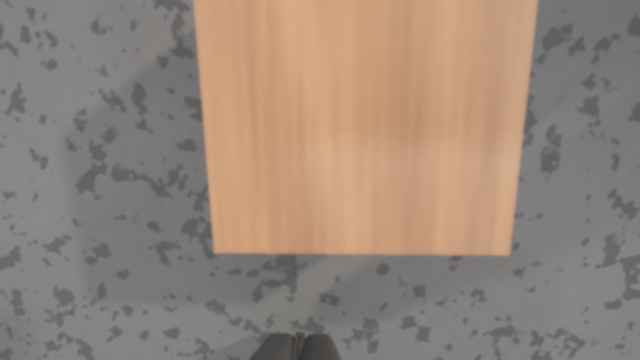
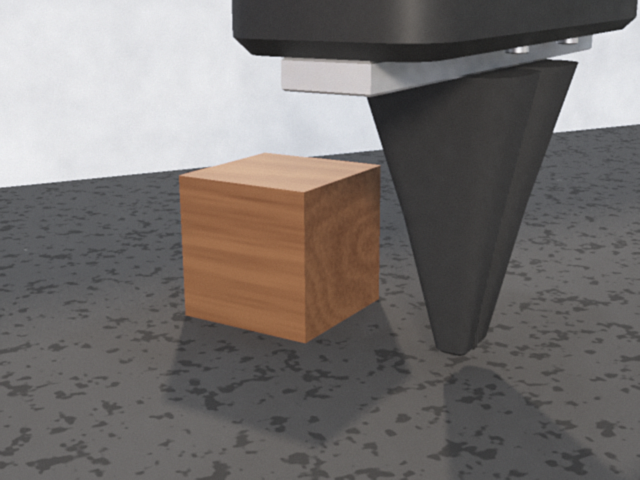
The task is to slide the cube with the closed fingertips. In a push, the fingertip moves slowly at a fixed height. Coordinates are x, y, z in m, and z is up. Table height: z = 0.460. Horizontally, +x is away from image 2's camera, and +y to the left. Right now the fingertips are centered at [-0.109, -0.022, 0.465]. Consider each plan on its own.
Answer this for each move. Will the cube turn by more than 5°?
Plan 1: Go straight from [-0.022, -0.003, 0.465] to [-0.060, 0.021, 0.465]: No
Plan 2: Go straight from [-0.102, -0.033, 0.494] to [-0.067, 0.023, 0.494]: No
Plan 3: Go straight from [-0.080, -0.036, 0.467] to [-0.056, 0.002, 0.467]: Yes
